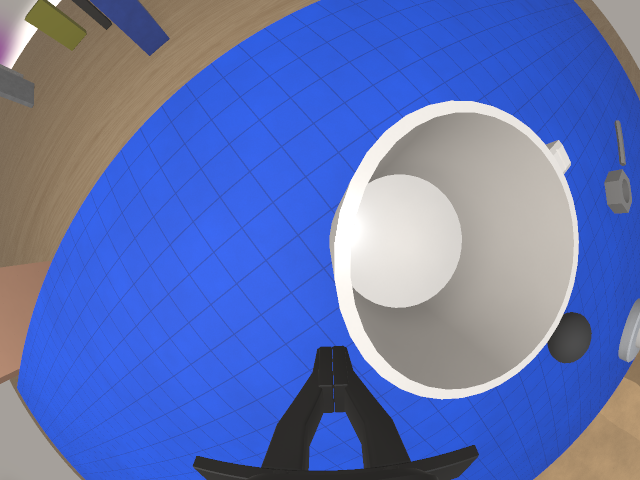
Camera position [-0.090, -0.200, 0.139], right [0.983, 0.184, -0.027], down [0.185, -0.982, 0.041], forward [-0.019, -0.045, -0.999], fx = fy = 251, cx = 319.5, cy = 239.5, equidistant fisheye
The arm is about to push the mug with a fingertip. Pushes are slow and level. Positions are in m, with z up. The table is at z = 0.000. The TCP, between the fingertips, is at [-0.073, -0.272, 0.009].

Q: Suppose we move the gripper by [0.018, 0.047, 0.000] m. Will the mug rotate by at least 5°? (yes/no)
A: no

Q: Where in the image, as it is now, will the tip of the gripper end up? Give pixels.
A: [382, 289]

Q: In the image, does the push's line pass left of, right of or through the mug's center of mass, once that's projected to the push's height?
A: Through it

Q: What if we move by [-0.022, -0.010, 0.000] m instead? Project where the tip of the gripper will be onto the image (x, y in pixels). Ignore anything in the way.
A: [292, 367]

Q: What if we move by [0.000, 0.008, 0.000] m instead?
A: [335, 349]

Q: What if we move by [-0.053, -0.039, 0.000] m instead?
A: [238, 392]
